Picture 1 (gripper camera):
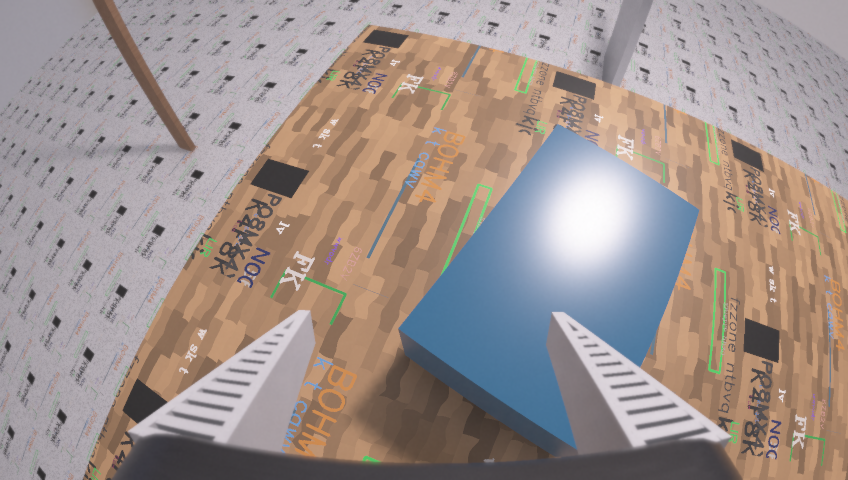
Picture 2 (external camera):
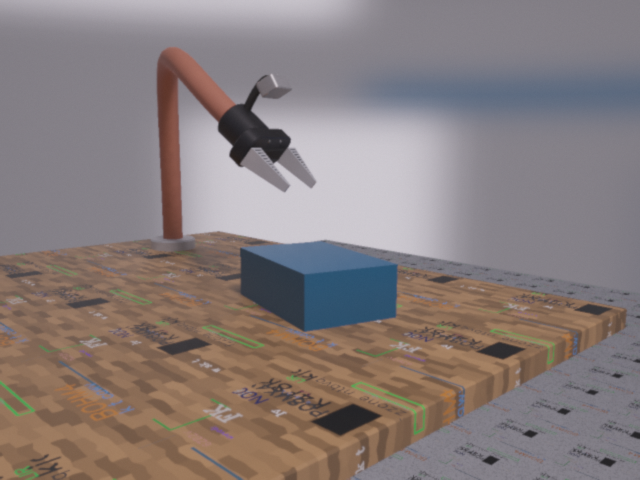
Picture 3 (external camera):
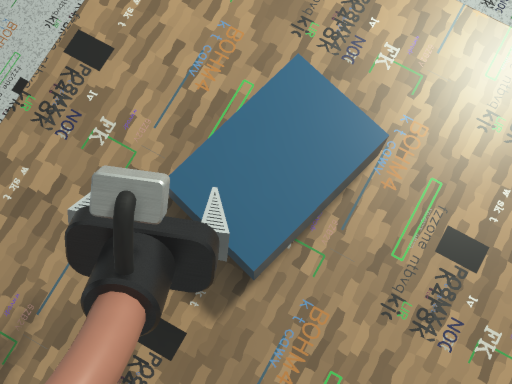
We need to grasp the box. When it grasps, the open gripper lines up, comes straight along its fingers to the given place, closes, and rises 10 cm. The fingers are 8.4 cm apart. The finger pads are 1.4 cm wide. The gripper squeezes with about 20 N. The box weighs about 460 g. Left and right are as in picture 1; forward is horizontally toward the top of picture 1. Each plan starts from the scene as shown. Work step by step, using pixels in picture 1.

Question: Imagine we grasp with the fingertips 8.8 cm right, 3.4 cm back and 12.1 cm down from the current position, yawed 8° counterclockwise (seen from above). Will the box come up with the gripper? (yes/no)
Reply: Open fingertips: (505, 441) and (625, 411)
Their height above the table: 3.1 cm
Way in: clear.
The fingers overlap it by 2.9 cm from their tips.
They meet a corner or a slope.
That's too steep for friction to hold.
Answer: no

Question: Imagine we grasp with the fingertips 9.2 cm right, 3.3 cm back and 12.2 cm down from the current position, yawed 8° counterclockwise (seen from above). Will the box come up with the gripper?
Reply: Open fingertips: (511, 439) and (630, 409)
Their height above the table: 3.1 cm
Way in: clear.
The fingers overlap it by 2.9 cm from their tips.
They meet a corner or a slope.
That's too steep for friction to hold.
Answer: No.
